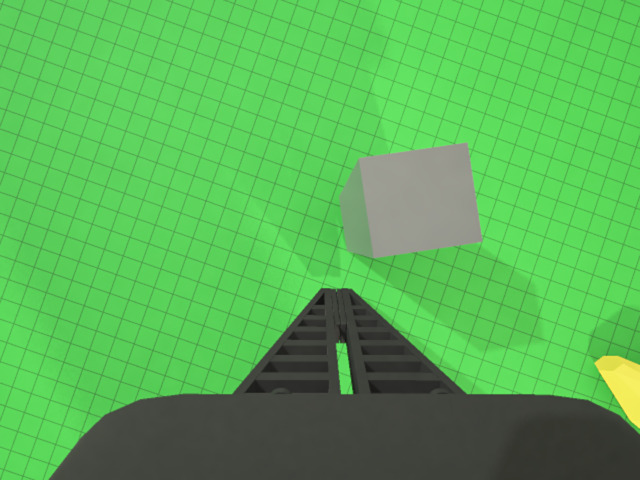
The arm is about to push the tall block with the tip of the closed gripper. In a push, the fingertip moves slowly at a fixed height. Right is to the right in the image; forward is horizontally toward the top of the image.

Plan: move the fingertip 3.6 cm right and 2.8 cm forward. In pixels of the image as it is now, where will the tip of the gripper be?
(409, 238)

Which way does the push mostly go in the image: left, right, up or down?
right

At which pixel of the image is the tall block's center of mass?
(389, 212)

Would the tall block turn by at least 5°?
Yes

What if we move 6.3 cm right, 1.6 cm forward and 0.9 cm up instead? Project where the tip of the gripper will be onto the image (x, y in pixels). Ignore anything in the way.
(475, 265)

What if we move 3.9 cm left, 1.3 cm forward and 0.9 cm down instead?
(258, 267)
